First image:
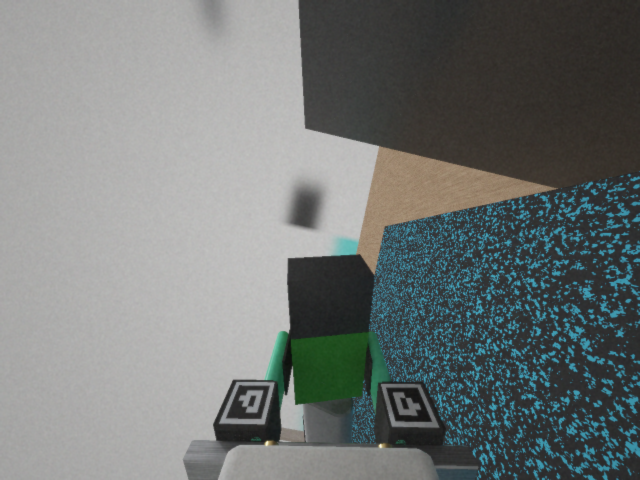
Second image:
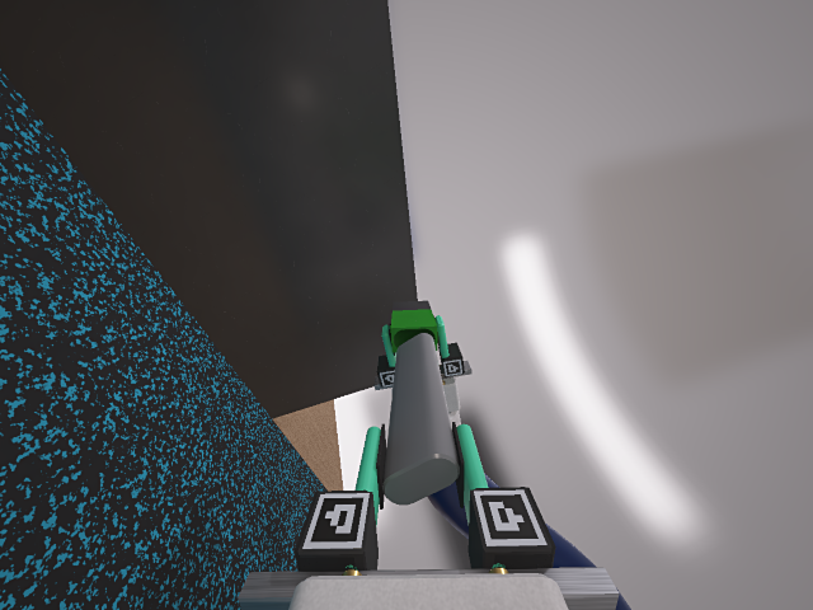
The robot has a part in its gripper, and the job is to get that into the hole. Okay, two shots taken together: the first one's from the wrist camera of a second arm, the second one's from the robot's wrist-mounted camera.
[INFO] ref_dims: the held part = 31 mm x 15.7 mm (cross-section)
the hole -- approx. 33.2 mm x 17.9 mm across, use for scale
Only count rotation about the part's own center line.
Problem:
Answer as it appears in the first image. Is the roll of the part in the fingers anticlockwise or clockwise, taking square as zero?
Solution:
clockwise
